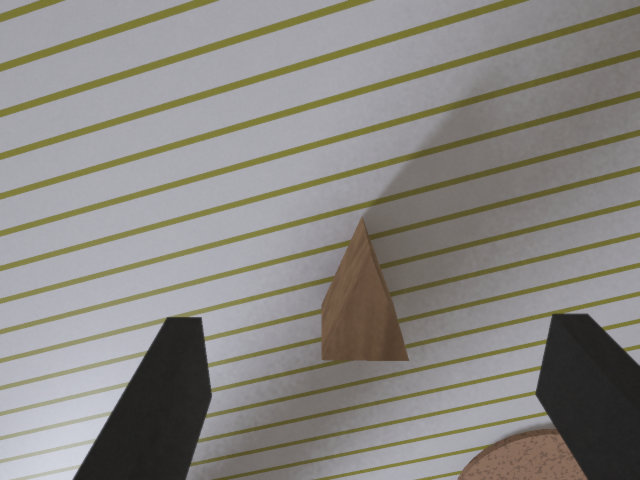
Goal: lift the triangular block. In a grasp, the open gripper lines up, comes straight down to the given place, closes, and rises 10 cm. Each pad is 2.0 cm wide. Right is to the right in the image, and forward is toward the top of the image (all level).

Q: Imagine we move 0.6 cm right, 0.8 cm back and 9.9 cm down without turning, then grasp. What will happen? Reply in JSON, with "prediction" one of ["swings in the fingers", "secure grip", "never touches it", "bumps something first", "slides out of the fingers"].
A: {"prediction": "secure grip"}

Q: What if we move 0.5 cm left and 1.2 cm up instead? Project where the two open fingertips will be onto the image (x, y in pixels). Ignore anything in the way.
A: (163, 395) and (540, 393)

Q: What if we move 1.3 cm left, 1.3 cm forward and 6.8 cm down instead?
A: (213, 198) and (419, 196)

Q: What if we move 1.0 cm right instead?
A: (254, 356) and (589, 354)

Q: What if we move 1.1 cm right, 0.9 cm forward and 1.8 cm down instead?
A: (268, 277) and (563, 275)

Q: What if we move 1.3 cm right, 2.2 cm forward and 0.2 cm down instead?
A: (268, 259) and (629, 255)
